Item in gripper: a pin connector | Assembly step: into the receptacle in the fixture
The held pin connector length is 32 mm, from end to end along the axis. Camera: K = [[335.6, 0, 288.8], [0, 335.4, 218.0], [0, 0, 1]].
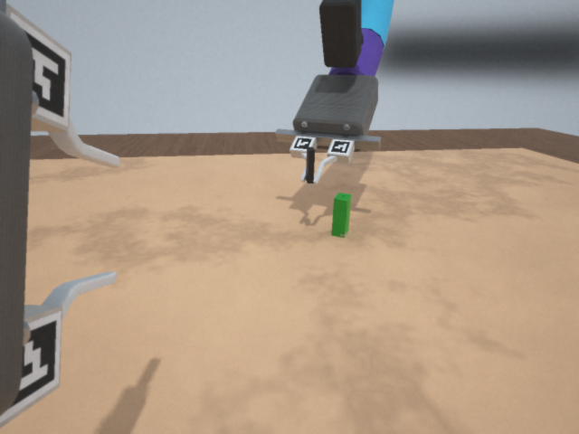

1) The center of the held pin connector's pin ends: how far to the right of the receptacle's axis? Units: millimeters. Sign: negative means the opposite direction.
-24.9

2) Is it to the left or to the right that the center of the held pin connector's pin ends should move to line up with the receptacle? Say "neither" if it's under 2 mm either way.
Right

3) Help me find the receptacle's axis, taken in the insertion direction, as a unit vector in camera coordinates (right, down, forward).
[-0.01, 0.91, 0.41]

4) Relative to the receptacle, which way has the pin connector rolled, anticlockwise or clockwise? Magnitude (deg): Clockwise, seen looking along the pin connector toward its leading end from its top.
Can't tell exactly from this view: somewhere between 13° anticlockwise and 89° anticlockwise. I'd look again from closer, or from another side.

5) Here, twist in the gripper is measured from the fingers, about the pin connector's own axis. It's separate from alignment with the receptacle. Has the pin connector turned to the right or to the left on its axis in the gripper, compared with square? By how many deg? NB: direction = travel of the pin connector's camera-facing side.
Hard to tell from this view: somewhere between 5° right and 82° right. I'd look again from closer, or from another side.

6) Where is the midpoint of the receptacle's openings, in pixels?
(343, 196)

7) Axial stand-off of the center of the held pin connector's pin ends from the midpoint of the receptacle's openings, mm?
1.1 mm

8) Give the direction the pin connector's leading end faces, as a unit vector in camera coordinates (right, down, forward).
[-0.01, 0.91, 0.41]

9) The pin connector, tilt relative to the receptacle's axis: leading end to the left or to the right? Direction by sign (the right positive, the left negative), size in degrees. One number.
0

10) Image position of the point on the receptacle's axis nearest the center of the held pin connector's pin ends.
(343, 194)

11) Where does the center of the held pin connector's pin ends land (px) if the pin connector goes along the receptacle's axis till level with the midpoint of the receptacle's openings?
(309, 192)

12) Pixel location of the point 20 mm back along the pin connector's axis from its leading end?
(310, 165)

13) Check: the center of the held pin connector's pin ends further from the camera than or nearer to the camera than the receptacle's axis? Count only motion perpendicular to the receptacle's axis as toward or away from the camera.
Further

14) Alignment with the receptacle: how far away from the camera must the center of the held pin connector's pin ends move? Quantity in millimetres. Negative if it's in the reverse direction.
-3.9

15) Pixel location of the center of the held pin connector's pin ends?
(309, 191)
